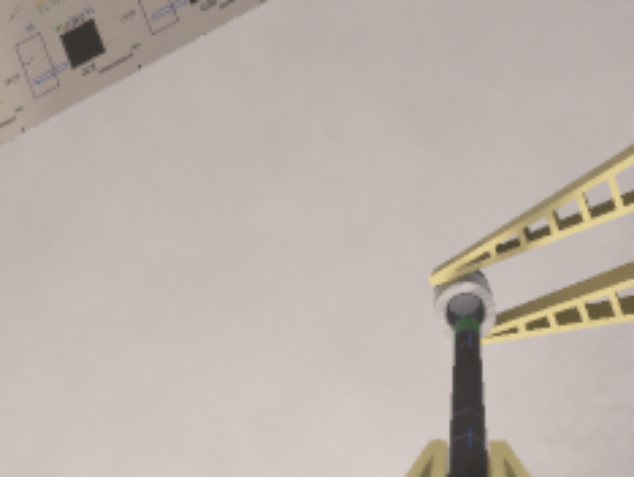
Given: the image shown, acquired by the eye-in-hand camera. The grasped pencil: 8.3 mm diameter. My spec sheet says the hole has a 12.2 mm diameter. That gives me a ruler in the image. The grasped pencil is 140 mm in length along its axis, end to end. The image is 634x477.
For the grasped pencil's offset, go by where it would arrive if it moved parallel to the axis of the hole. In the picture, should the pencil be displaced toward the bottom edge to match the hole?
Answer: No

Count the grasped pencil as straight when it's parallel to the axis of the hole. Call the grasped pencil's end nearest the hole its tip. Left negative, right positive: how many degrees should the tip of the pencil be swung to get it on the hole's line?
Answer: -2°
